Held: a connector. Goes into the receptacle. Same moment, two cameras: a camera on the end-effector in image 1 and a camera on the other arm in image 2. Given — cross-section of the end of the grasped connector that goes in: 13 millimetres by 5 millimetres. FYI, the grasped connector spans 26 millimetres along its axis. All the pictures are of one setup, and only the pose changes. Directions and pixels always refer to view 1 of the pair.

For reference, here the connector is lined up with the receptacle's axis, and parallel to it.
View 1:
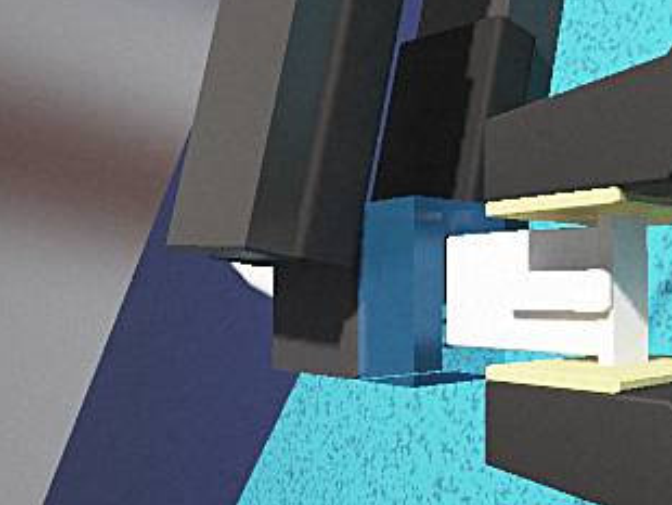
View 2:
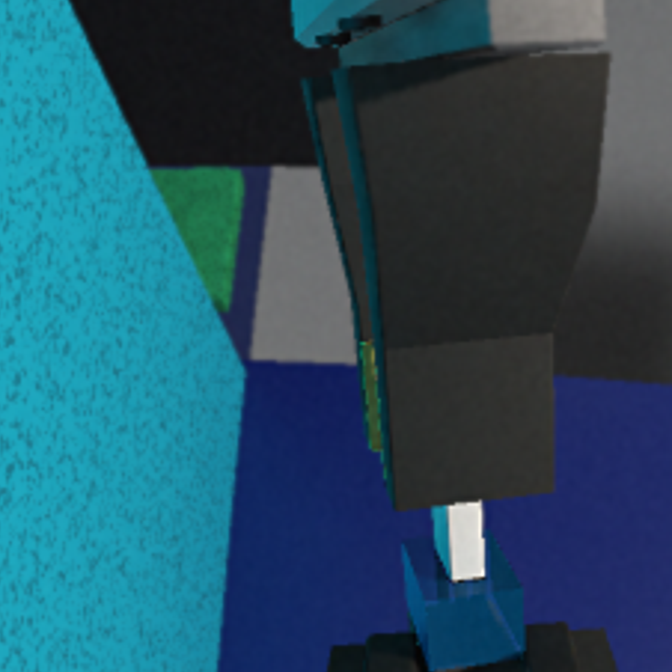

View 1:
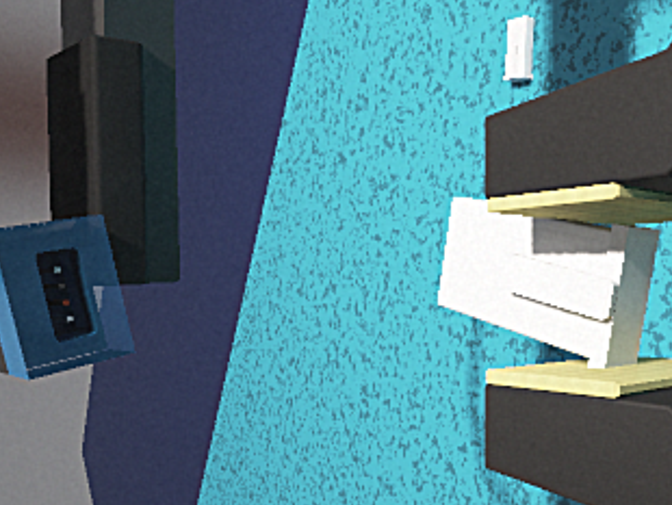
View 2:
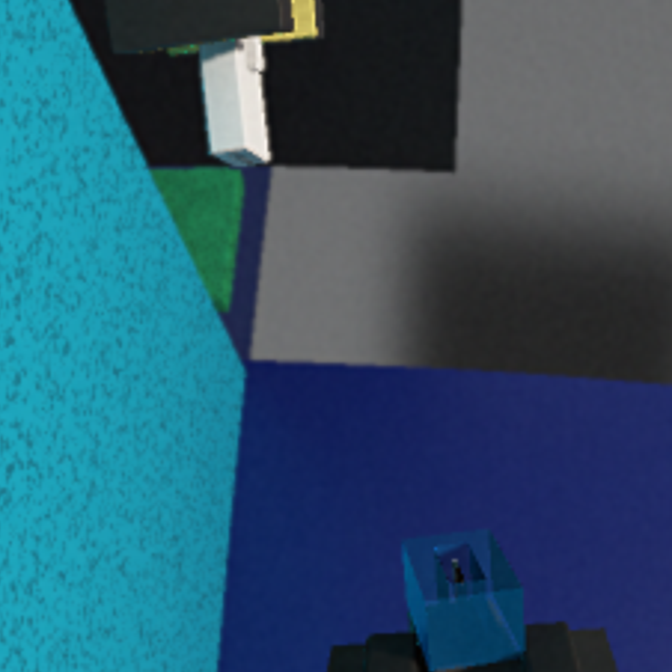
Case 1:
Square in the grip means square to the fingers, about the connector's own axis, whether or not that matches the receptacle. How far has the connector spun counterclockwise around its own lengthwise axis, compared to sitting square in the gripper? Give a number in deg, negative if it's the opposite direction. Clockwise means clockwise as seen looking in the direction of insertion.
0
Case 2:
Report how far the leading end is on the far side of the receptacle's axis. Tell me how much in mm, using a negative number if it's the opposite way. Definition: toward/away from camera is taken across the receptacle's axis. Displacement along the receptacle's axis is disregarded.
24.4

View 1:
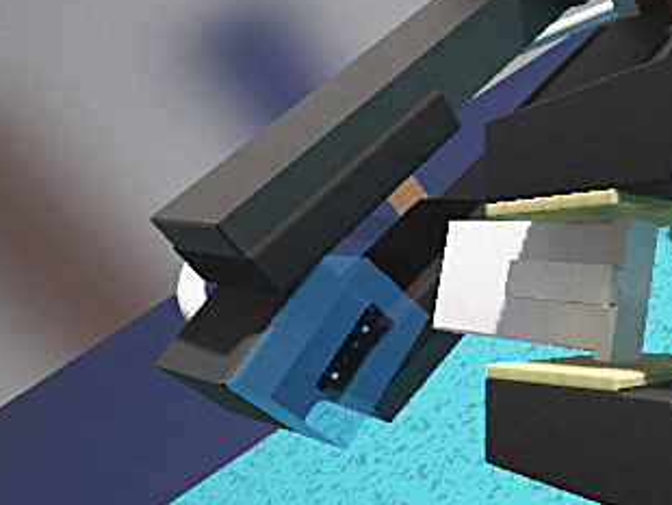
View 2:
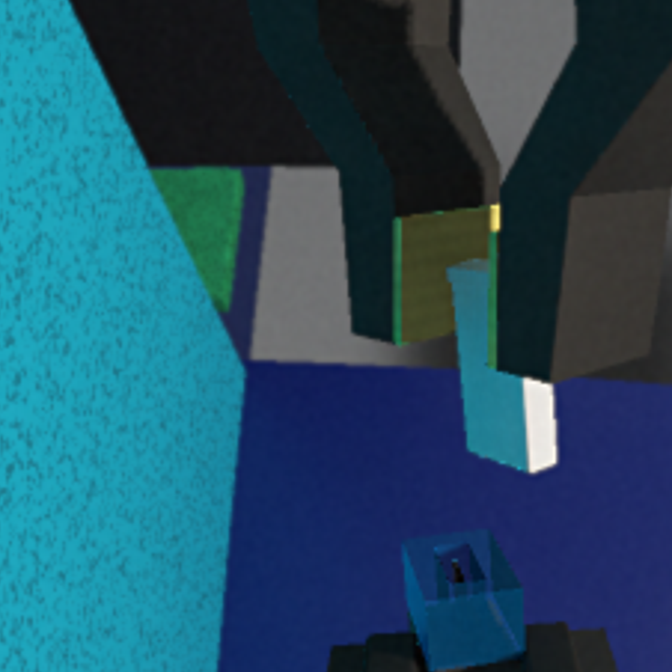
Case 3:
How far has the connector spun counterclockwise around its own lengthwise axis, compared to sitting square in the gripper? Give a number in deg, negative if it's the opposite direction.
-9

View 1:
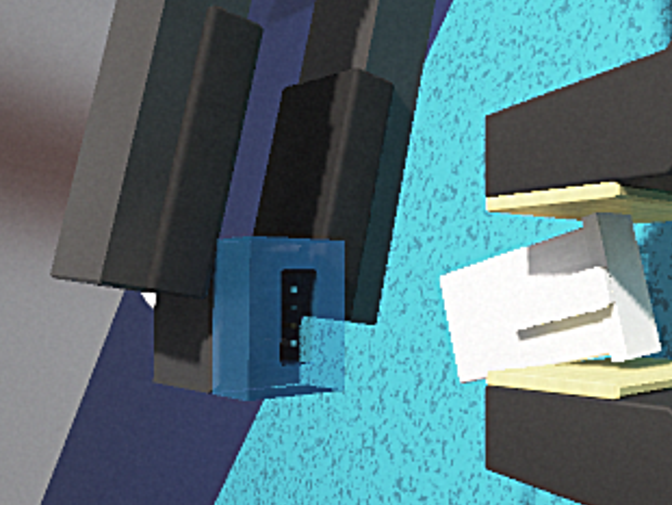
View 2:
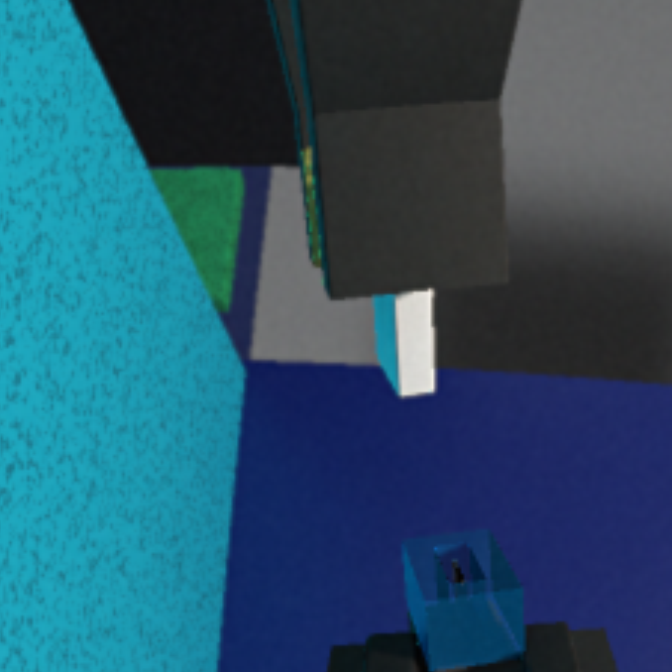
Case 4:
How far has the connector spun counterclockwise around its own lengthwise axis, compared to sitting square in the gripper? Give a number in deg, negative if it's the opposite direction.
5
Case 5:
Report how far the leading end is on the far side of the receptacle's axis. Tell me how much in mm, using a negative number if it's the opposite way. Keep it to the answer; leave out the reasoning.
5.8

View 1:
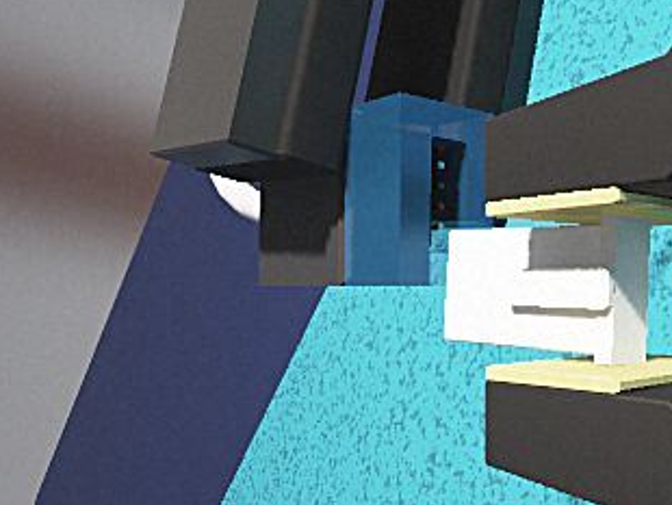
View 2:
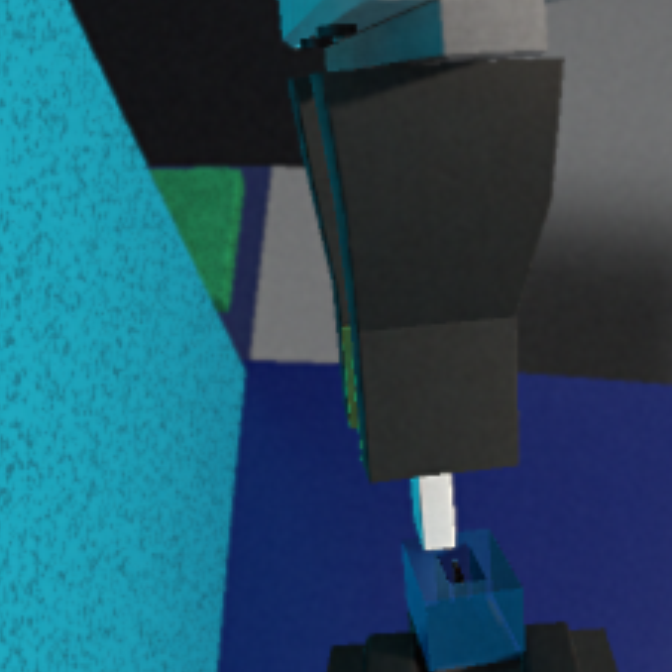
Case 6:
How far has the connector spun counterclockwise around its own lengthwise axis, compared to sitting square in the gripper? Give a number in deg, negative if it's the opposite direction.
-3
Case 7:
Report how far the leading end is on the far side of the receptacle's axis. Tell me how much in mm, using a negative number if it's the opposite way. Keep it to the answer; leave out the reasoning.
0.7
